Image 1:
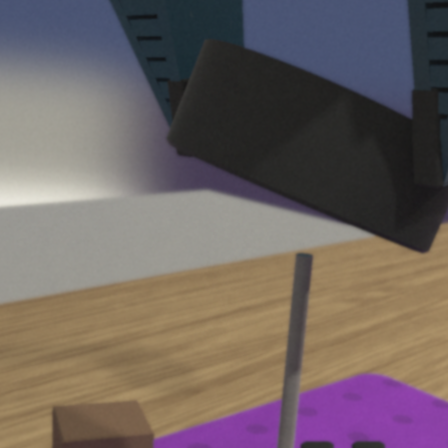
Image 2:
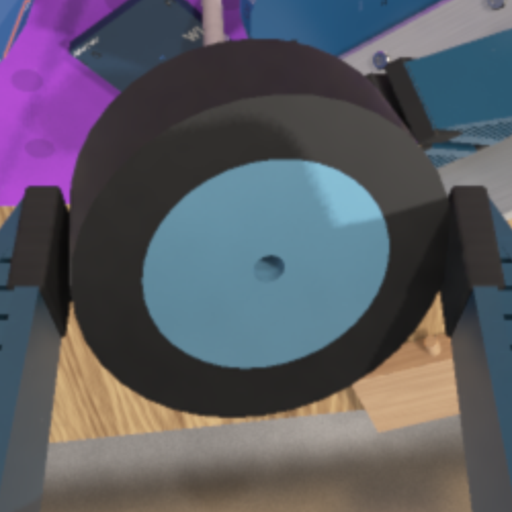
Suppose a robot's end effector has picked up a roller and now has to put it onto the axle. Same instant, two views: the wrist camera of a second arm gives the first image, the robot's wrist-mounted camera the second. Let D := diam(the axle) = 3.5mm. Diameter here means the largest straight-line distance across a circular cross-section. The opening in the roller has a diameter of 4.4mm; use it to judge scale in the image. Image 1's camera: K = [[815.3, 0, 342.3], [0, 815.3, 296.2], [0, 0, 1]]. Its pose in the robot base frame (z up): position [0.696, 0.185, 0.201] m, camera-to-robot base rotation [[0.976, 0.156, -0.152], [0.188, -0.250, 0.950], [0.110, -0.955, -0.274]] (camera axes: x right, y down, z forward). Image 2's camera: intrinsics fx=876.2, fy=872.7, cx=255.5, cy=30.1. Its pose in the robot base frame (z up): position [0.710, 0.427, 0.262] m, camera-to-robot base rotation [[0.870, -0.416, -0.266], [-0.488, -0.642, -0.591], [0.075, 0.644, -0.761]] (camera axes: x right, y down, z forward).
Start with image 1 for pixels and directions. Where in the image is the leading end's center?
[298, 199]
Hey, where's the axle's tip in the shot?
[304, 254]
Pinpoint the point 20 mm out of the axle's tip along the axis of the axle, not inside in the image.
[314, 153]
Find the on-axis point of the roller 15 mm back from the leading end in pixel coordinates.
[330, 123]
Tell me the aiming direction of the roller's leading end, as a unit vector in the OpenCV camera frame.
[-0.39, 0.91, 0.11]
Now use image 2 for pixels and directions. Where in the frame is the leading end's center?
[242, 192]
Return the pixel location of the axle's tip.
[217, 106]
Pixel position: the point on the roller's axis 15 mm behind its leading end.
[262, 251]
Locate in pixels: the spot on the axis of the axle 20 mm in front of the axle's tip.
[223, 206]
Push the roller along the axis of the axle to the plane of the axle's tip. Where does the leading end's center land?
[238, 134]
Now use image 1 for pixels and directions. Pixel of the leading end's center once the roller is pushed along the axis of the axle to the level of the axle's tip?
[292, 262]
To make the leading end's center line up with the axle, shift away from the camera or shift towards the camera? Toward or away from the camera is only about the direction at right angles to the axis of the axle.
Away
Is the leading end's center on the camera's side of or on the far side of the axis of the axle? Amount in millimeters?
Camera's side, 7 mm
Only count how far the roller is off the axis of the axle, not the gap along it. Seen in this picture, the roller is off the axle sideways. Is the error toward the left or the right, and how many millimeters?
Toward the left, 2 mm
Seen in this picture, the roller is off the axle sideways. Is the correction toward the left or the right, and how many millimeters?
Toward the right, 2 mm
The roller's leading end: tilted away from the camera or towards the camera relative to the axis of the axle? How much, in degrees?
Towards, 8°
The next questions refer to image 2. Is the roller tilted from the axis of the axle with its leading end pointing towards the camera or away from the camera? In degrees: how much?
Away, 17°
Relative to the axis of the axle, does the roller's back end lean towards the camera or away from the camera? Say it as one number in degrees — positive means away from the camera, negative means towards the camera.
-17
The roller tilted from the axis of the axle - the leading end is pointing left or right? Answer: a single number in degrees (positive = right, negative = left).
-8
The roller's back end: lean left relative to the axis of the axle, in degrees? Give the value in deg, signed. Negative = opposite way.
-8
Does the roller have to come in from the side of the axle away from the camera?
Yes
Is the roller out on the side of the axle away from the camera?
Yes
